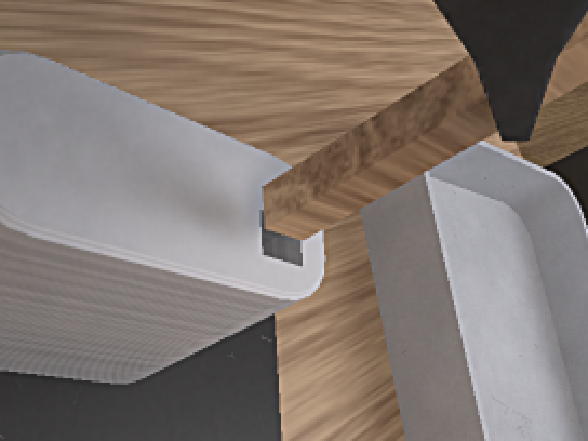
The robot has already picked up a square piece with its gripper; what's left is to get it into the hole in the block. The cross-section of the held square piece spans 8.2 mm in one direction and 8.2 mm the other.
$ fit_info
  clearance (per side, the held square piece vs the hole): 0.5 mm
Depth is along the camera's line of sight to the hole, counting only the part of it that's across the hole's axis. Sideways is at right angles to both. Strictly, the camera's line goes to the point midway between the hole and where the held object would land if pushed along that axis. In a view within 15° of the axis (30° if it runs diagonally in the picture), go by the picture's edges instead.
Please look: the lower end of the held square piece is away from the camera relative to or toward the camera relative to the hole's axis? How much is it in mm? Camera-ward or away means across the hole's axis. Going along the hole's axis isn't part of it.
4.4 mm toward
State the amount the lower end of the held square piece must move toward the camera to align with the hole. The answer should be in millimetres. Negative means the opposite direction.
-4.4
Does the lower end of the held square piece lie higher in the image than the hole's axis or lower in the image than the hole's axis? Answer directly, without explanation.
higher
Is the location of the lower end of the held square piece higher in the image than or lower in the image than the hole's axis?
higher
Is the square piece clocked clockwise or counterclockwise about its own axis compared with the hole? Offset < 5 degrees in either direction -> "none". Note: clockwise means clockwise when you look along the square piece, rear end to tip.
none
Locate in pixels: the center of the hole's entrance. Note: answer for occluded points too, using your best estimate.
(281, 238)
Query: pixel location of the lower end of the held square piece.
(281, 214)
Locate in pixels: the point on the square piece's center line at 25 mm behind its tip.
(385, 153)
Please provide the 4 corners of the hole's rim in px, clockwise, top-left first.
(260, 209), (299, 223), (303, 267), (262, 254)
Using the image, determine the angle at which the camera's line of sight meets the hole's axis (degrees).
48
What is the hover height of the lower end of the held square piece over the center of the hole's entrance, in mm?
6.9
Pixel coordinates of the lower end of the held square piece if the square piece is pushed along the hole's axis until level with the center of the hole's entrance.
(256, 229)
